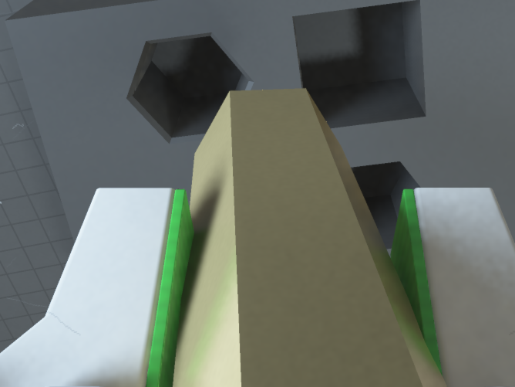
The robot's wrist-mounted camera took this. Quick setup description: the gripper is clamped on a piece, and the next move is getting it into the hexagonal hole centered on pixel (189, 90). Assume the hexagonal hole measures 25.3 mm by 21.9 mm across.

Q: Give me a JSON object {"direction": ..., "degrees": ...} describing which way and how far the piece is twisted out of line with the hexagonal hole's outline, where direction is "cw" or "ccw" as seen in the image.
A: {"direction": "cw", "degrees": 7}
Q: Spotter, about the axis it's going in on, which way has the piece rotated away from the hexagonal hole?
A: Clockwise
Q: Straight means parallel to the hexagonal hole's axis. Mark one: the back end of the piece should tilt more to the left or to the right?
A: left
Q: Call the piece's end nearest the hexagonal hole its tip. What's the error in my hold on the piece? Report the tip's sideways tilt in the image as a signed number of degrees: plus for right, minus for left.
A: -4°
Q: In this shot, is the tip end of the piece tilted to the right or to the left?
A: It's tilted to the left.
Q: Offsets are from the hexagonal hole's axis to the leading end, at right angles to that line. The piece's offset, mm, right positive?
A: 16.6 mm
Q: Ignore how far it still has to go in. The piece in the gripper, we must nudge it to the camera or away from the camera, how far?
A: Away from the camera, 5.3 mm.
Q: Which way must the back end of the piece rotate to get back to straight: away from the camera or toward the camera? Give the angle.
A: Away from the camera, 4°
